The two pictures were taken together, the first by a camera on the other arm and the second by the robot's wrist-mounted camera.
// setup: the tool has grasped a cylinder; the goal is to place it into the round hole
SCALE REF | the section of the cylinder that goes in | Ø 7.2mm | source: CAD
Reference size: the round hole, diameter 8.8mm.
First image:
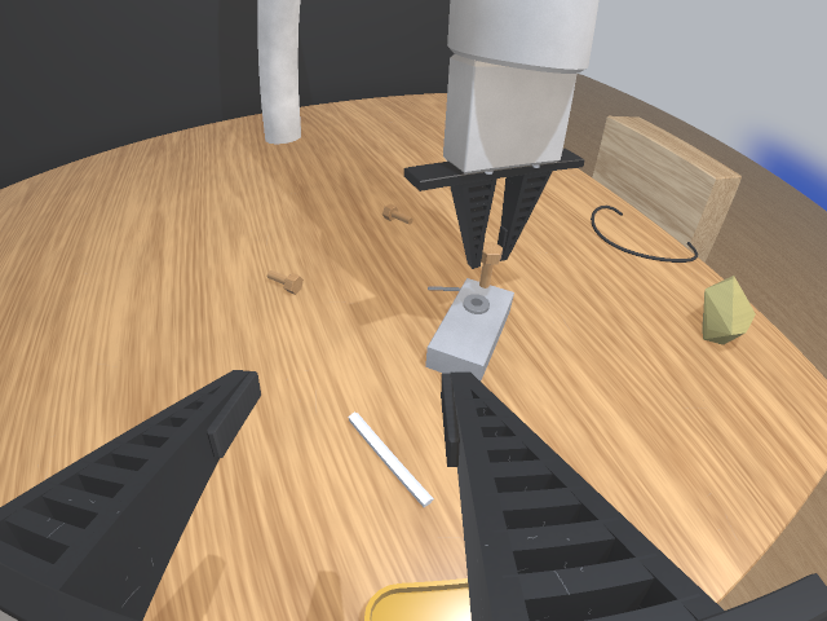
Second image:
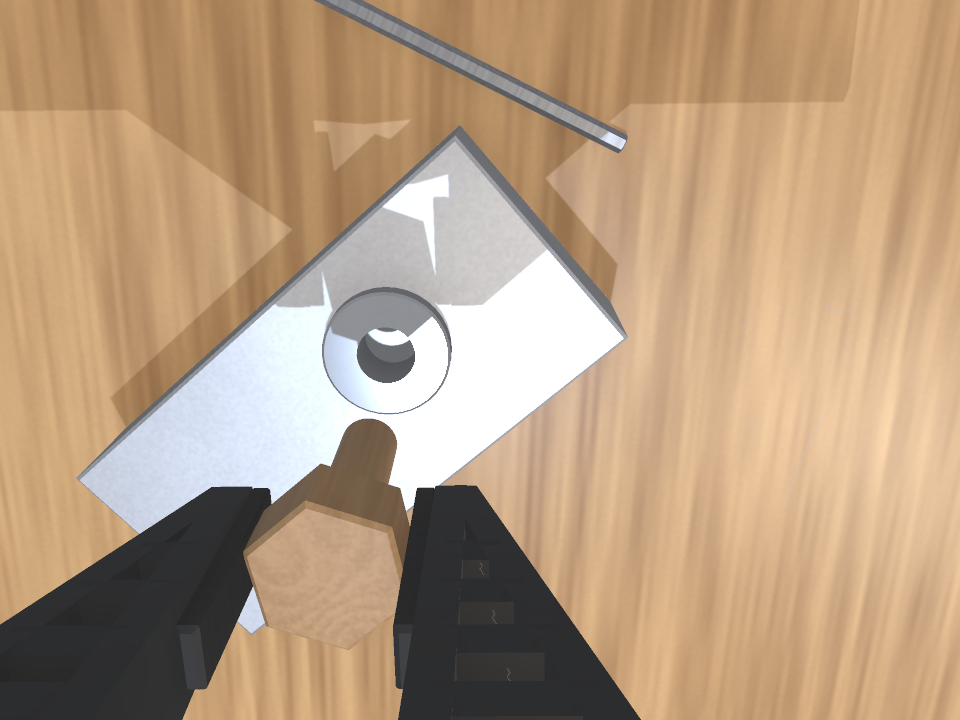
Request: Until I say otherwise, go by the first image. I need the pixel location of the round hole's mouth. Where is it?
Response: [476, 302]
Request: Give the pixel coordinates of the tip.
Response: [484, 284]
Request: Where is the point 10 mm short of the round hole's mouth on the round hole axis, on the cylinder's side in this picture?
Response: [478, 291]
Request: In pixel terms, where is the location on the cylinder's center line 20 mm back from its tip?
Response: [488, 261]
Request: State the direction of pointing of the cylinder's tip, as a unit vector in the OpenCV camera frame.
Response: [-0.04, 0.74, 0.68]
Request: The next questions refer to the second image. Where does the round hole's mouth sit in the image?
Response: [386, 355]
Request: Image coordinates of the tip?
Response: [369, 443]
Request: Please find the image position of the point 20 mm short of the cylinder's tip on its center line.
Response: [345, 520]
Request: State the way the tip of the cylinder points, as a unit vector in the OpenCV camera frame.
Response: [0.01, -0.32, 0.95]
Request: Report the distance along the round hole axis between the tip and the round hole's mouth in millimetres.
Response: 20 mm
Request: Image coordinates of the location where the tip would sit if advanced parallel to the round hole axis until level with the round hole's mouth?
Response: [386, 388]
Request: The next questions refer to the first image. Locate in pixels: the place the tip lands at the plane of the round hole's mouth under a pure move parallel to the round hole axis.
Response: [480, 306]
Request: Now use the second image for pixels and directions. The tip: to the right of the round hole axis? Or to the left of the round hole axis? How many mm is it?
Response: 2 mm right
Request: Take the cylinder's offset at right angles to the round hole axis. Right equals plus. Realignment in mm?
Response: -2 mm
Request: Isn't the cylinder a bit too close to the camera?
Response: No
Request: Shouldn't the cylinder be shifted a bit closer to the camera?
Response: Yes
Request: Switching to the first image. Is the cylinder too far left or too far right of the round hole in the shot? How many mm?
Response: Right, 3 mm
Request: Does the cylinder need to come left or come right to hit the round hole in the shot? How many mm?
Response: Left, 3 mm
